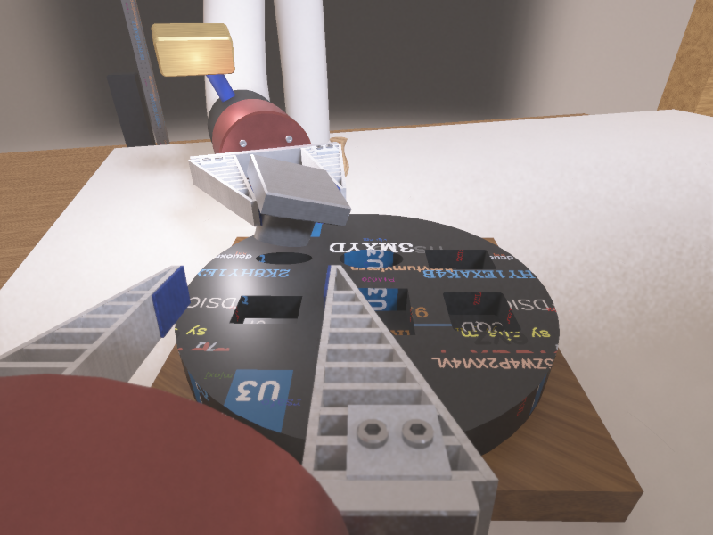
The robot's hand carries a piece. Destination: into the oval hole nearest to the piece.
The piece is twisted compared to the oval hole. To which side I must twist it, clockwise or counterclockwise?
Clockwise

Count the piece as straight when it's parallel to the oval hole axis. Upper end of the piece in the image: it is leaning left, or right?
right

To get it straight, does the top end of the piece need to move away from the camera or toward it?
Away
